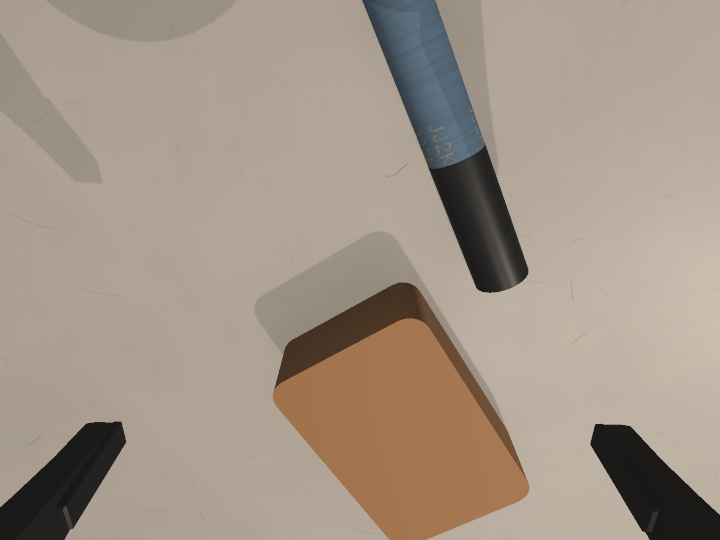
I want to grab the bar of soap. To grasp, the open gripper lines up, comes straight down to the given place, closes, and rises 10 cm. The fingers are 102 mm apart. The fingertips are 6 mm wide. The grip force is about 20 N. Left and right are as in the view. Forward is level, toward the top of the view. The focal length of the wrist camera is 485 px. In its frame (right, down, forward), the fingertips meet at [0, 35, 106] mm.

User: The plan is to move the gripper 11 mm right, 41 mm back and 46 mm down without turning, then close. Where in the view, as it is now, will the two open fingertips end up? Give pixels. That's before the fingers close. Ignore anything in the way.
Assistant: [241, 431] and [542, 433]

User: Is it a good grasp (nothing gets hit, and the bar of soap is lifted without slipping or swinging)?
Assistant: Yes.

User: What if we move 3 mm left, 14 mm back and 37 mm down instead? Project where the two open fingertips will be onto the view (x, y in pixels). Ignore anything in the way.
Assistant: [177, 380] and [517, 381]

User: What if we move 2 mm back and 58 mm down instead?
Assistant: [204, 313] and [513, 314]

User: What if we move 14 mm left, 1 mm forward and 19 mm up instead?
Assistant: [1, 498] and [560, 501]

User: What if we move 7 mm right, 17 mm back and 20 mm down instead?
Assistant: [197, 429] and [574, 431]

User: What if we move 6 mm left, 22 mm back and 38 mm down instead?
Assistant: [173, 399] and [503, 401]
